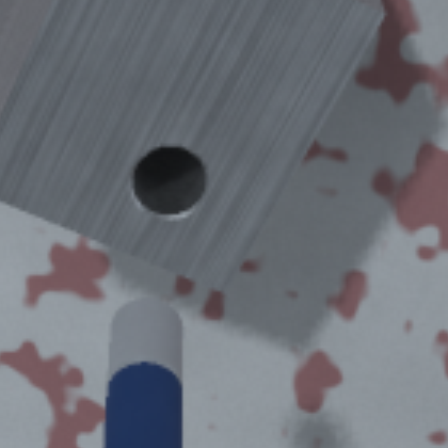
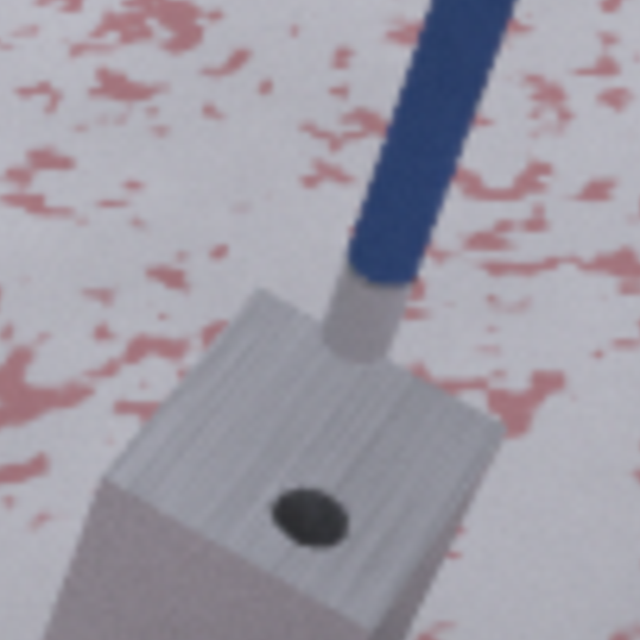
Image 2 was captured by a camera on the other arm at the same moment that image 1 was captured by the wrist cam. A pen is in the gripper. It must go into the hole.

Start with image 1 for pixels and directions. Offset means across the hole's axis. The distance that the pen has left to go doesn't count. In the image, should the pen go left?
No

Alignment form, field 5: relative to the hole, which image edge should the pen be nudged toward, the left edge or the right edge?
Right edge

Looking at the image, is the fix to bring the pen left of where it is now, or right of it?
The fix is to bring it right.

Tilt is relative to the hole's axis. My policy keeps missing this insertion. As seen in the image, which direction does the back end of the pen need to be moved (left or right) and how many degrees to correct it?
Right, 3 degrees

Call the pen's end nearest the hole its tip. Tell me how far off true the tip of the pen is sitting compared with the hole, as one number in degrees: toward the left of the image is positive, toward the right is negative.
-3°

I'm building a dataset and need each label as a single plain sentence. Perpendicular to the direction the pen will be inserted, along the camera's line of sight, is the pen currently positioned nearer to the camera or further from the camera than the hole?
It is positioned further from the camera.

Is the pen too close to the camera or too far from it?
Too far
